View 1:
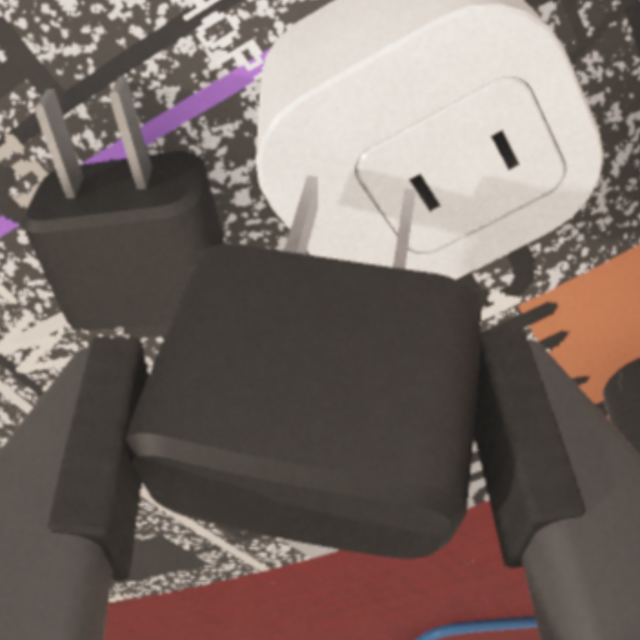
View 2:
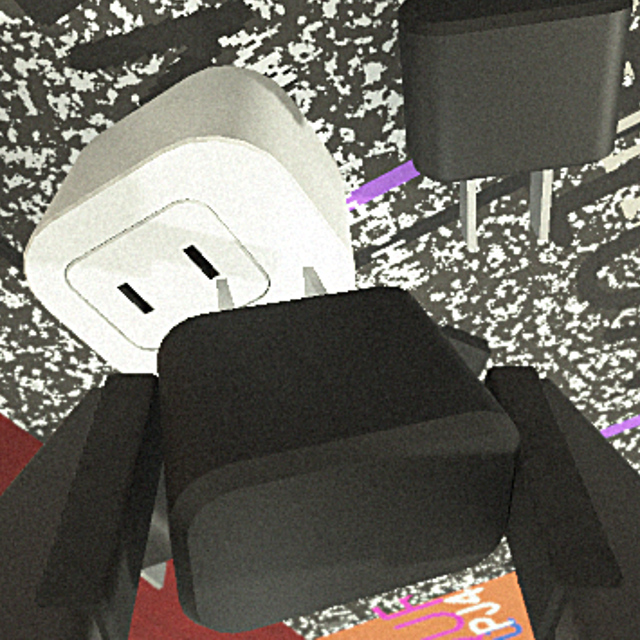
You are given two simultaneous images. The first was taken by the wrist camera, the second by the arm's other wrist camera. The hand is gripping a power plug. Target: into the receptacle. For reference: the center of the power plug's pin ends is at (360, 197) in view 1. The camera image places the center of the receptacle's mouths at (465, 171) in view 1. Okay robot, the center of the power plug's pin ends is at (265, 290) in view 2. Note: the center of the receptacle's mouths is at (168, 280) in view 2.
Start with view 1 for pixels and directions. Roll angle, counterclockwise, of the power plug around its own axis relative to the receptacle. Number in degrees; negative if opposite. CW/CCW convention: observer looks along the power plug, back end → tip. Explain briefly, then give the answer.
Across its tip, its midline runs from (307, 190) to (413, 205)
Matched to the receptacle, that would run from (315, 211) to (408, 182)
So it's rolled about 33° clockwise
So: -33
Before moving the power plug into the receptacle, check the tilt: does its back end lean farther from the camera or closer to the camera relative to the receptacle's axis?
farther
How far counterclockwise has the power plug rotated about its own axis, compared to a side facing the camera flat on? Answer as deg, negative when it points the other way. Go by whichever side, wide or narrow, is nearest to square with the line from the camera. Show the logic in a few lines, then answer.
Across its tip, its midline runs from (307, 190) to (413, 205)
Square to the camera, that would run from (307, 186) to (412, 209)
So it's rolled about 6° counterclockwise
So: 6
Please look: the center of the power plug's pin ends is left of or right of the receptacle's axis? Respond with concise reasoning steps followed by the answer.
Tip at (360, 197), receptacle at (465, 171)
Gap along the axis ≈ 4.0 mm
Pushed straight in, it lands at (357, 181)
Its miss has a component of 106.3 px left
Scale that way ≈ 7.27 px/mm
Offset = 106.3 / 7.27 = 14.6 mm
So: left
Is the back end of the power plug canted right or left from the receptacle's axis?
left
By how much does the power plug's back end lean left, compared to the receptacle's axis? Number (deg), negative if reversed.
16
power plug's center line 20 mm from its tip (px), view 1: (333, 320)
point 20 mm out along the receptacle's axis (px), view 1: (502, 265)
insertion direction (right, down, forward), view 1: [-0.04, -0.54, 0.84]
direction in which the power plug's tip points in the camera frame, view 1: [0.20, -0.65, 0.73]
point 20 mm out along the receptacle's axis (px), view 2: (142, 381)
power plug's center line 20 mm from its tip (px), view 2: (297, 372)
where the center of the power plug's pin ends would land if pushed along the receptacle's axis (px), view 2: (266, 272)
